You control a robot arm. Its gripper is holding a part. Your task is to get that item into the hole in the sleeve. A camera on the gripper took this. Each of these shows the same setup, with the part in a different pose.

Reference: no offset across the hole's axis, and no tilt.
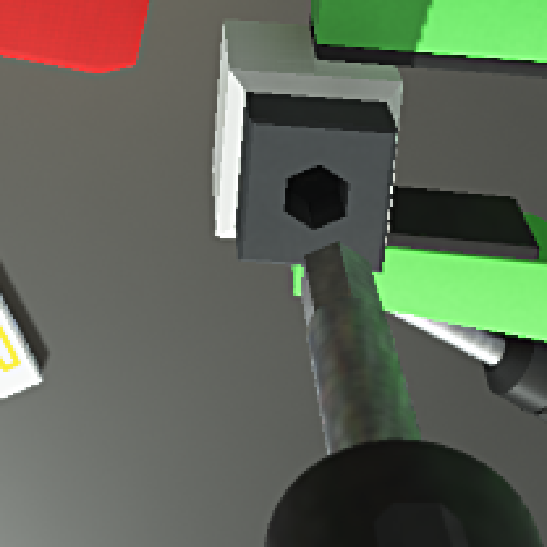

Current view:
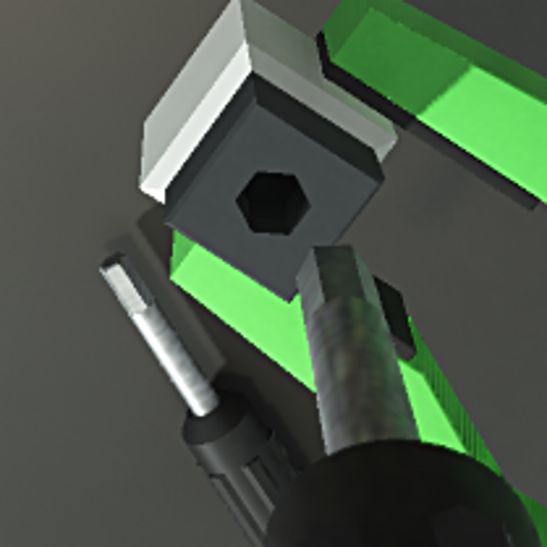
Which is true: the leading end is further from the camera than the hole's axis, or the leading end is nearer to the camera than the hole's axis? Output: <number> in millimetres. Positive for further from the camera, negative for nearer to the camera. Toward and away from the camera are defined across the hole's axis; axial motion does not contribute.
3
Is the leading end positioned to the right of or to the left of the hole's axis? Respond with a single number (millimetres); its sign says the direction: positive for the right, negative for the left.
3
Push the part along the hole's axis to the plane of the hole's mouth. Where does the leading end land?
(324, 233)
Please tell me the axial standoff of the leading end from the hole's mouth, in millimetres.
8 mm
